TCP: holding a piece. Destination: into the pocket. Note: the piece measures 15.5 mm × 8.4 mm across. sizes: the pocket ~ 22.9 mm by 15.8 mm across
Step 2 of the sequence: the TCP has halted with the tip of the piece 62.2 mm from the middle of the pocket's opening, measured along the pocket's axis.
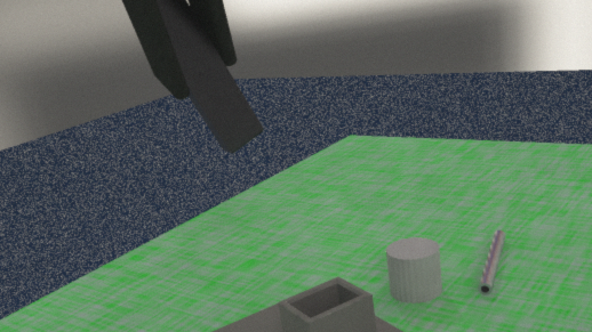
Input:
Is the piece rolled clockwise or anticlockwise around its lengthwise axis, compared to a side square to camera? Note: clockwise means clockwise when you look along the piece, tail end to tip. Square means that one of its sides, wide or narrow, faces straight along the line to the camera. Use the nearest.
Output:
anticlockwise
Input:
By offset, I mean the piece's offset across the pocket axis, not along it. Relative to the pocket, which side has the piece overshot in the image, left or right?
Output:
Left
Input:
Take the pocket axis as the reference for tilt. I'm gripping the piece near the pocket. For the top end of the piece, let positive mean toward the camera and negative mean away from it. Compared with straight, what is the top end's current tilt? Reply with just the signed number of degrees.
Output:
5
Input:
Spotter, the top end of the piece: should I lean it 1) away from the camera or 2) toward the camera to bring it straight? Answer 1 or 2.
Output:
1
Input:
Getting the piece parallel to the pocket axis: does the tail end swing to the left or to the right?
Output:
right
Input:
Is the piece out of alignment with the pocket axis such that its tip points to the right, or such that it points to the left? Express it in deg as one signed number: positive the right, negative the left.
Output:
21
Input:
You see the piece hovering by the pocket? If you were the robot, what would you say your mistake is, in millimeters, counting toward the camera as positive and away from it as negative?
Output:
-15.4 mm
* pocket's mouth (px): [324, 297]
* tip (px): [244, 141]
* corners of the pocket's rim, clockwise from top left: [289, 301], [336, 281], [360, 294], [311, 316]
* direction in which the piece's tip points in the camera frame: [0.48, 0.76, 0.43]
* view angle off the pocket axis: 62°
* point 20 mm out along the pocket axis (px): [317, 251]
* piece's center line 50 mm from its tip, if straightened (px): [219, 1]
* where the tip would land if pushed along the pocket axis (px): [271, 288]
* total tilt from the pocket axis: 21°
